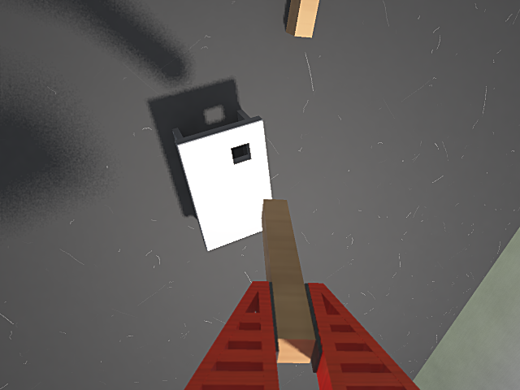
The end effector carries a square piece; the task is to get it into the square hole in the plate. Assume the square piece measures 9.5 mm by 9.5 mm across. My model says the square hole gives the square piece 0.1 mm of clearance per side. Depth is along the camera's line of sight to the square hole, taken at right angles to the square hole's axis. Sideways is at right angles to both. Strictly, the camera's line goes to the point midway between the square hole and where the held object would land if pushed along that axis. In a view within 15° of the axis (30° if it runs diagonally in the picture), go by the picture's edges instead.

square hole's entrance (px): [241, 153]
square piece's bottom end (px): [273, 209]
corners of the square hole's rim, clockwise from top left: [230, 148], [249, 142], [251, 159], [233, 165]
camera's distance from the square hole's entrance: 18.3 cm
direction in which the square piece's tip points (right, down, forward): [-0.05, -0.52, 0.85]

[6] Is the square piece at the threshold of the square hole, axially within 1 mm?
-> no
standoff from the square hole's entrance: 43 mm
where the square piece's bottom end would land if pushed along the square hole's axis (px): [237, 160]

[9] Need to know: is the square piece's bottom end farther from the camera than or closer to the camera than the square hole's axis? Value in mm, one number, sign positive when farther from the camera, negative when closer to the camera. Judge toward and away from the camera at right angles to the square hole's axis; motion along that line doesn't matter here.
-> 2

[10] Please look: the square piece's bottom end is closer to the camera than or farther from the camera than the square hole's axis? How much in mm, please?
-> farther, 2 mm

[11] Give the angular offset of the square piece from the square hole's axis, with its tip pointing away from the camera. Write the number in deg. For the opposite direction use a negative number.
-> 14

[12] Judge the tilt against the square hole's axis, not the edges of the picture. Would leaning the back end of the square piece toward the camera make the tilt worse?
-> Yes

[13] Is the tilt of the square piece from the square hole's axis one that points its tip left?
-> no

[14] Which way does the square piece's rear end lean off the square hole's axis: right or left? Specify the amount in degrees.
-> left, 15 degrees

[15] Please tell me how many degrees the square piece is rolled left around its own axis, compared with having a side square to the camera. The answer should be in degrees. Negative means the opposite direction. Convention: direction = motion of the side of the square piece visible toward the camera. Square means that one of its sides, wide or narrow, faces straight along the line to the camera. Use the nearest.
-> -13

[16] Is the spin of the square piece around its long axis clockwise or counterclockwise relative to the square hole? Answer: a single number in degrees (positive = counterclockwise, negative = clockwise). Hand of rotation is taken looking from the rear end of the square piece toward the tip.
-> -13
